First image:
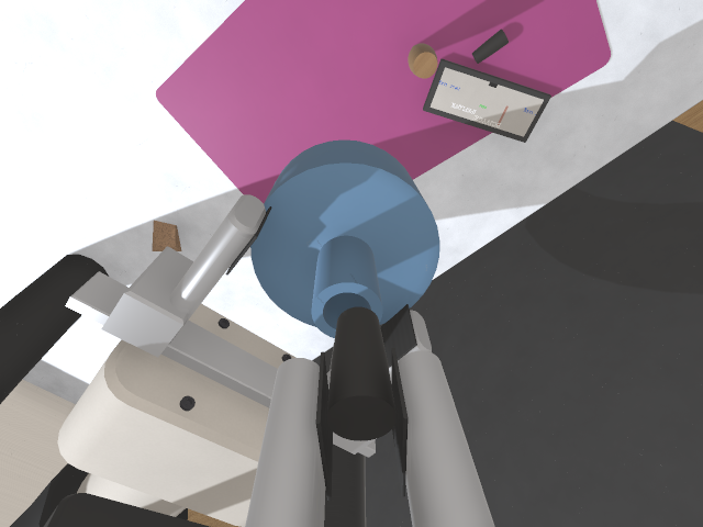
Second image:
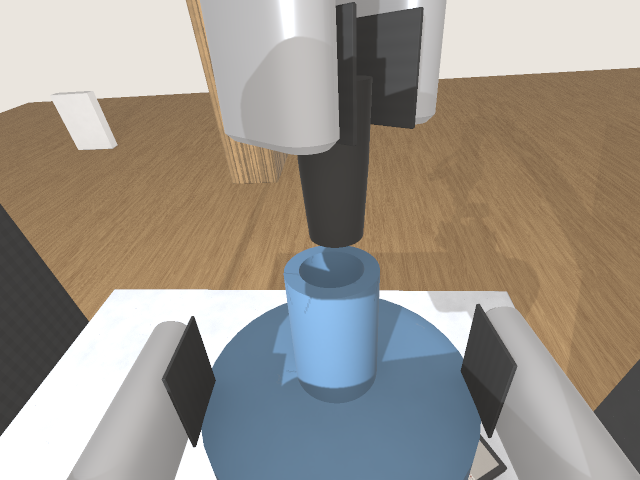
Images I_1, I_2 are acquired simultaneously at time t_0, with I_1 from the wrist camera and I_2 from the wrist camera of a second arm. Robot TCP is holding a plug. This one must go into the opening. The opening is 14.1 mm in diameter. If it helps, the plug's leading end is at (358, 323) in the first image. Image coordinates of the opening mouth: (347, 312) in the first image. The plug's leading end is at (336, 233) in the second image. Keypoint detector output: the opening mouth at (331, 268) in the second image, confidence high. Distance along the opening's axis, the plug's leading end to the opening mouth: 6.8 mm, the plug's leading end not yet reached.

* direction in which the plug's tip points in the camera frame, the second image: [0.06, 0.86, 0.50]
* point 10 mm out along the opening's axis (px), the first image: (347, 335)
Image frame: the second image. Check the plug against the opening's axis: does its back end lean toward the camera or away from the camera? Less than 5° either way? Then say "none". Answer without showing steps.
none
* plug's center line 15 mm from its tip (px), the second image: (333, 165)
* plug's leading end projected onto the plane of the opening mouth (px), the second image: (337, 260)
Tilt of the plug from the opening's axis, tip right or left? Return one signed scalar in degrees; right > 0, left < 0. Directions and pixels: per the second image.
0
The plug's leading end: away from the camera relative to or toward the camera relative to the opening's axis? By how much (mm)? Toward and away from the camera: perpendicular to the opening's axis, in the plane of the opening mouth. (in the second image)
away, 2.9 mm
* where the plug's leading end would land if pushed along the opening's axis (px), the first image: (357, 308)
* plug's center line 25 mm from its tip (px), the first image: (360, 400)
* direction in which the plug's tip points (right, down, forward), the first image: [-0.01, -0.50, 0.86]
